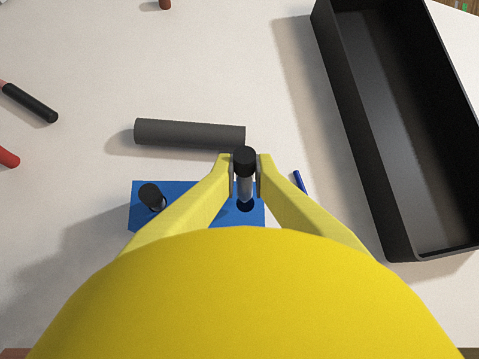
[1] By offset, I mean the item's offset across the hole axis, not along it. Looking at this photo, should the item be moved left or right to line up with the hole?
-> It should be moved right.
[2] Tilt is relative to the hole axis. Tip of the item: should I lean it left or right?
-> Left.
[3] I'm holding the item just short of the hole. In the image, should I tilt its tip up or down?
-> Up
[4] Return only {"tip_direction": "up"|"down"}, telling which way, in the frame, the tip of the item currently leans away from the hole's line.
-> {"tip_direction": "down"}
